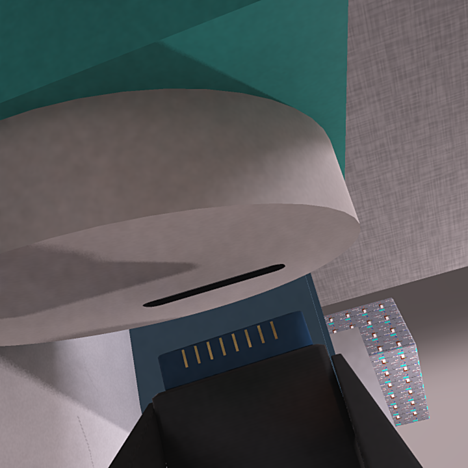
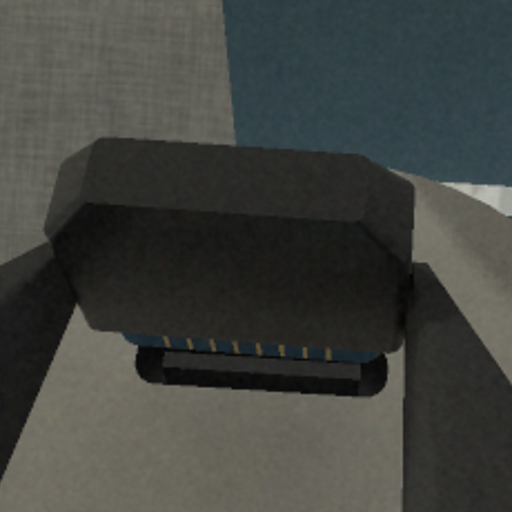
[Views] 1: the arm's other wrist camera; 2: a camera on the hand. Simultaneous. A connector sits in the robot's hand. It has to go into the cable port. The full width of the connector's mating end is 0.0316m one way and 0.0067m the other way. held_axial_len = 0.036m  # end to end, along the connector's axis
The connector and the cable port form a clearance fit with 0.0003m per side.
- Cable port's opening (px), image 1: (213, 286)
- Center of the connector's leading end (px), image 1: (229, 334)
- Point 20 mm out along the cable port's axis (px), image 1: (236, 381)
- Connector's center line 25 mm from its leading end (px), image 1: (265, 462)
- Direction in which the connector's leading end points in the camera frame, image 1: [-0.28, -0.91, 0.31]
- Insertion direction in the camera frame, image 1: [-0.24, -0.93, 0.29]
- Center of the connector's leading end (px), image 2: (252, 328)
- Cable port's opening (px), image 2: (262, 363)
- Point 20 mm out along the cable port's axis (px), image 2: (258, 295)
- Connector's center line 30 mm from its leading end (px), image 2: (231, 207)
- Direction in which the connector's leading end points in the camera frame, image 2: [0.00, 0.59, 0.81]
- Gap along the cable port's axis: 11 mm
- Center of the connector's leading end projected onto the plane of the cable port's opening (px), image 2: (254, 362)
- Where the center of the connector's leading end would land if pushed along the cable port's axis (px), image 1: (217, 285)

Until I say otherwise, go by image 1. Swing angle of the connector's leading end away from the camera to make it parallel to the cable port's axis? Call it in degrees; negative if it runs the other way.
-1

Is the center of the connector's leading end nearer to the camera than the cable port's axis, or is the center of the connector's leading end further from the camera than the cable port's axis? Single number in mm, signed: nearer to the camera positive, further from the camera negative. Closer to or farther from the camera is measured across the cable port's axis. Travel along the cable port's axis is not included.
0

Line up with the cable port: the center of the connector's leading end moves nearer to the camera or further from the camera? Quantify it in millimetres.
0 mm

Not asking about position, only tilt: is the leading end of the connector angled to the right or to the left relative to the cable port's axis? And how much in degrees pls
Left, 2°

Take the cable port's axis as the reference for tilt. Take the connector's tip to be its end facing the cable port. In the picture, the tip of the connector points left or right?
left

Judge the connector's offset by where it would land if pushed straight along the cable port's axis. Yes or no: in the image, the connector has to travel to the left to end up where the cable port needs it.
Yes

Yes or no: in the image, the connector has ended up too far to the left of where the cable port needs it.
No

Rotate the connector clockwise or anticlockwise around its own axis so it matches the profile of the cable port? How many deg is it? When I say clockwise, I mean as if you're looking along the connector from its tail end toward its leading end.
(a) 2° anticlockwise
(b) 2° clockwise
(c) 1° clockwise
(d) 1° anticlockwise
a
